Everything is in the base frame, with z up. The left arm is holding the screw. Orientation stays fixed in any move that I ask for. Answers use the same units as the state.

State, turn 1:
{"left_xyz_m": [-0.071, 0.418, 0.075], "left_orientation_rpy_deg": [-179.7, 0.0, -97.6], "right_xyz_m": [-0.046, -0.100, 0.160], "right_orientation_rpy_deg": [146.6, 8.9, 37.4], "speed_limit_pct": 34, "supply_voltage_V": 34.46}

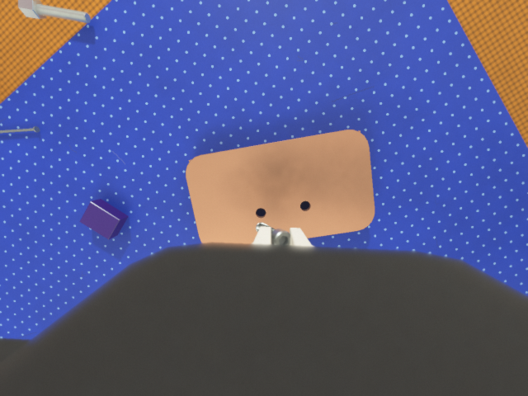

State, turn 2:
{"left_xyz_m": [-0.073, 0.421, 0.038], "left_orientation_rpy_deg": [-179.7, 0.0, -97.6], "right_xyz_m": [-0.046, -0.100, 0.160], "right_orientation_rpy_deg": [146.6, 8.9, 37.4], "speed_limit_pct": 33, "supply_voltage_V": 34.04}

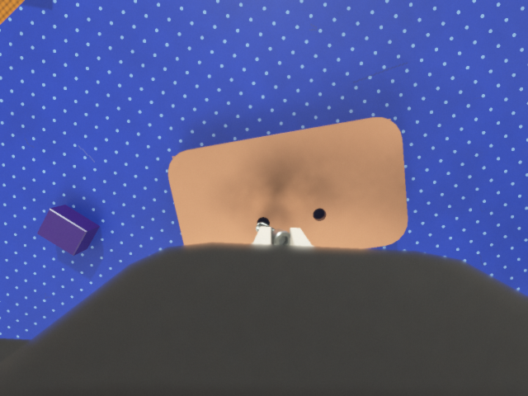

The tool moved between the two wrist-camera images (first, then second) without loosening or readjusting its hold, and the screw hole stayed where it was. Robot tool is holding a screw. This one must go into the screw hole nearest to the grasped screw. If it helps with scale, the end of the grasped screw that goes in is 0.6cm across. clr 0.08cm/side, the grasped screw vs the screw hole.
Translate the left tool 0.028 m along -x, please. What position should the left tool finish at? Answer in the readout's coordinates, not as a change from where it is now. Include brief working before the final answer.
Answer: Now at [-0.073, 0.421, 0.038]
Move by [-0.028, 0.000, 0.000]
x: -0.073 - 0.028 = -0.101
y: 0.421 + 0.000 = 0.421
z: 0.038 + 0.000 = 0.038
Answer: [-0.101, 0.421, 0.038]
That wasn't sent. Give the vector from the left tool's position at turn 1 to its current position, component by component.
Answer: [-0.002, 0.003, -0.037]
